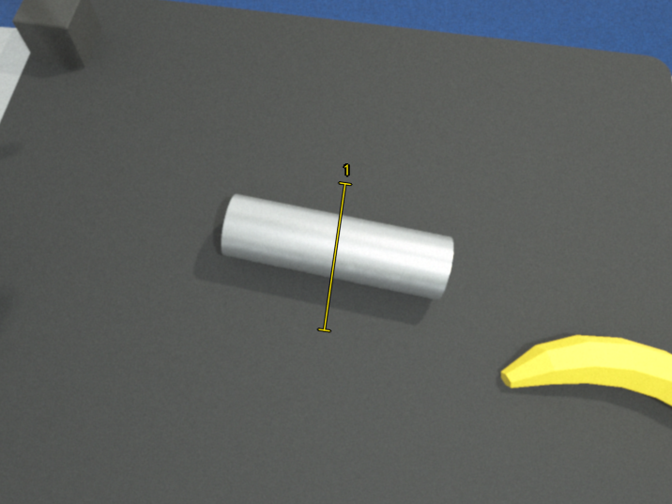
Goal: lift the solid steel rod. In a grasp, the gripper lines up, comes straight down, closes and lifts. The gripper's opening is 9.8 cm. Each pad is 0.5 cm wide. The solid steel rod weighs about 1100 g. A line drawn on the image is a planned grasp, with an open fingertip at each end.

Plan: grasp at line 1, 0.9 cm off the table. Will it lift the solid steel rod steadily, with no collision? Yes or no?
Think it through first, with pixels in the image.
Open fingertips: (324, 330) and (345, 183)
Way in: clear.
The fingers overlap it by 2.8 cm from their tips.
Width at the pads: 3.7 cm
Once gripped, the pads press on it head-on.
Weight: about 1100 g
Center of mass: (335, 246), 0.1 cm horizontally from the middle of where it's gripped
The pads can hold that.
Answer: Yes
